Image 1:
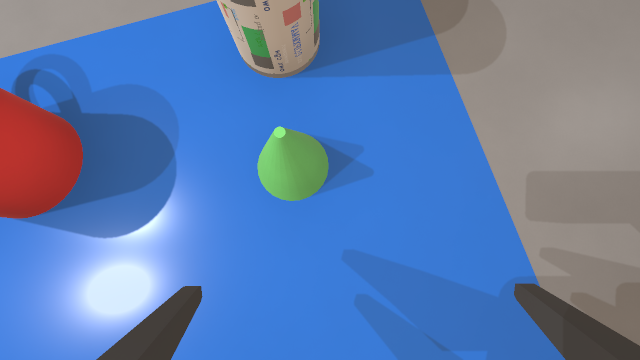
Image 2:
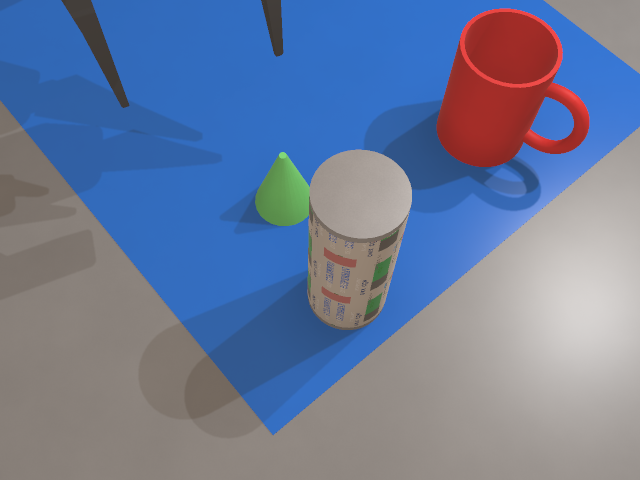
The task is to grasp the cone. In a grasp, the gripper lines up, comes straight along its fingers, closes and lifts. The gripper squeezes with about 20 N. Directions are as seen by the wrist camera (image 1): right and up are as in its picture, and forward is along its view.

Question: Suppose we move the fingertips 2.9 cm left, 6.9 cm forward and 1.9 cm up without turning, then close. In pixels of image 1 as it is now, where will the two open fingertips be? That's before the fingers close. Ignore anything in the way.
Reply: [194, 211] and [383, 209]

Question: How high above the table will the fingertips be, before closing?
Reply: 1.6 cm

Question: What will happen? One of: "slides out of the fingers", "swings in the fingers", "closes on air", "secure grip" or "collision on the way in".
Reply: closes on air

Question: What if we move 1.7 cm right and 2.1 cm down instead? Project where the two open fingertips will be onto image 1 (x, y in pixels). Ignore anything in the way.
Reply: [254, 356] and [567, 355]

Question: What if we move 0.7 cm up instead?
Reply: [201, 268] and [514, 265]

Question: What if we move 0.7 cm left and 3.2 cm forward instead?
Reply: [213, 265] and [453, 263]

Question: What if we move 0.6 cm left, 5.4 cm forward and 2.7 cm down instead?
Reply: [229, 308] and [437, 306]

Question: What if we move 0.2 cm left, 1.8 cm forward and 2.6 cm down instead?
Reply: [213, 342] and [479, 340]

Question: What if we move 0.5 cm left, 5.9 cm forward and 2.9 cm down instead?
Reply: [234, 307] and [435, 306]
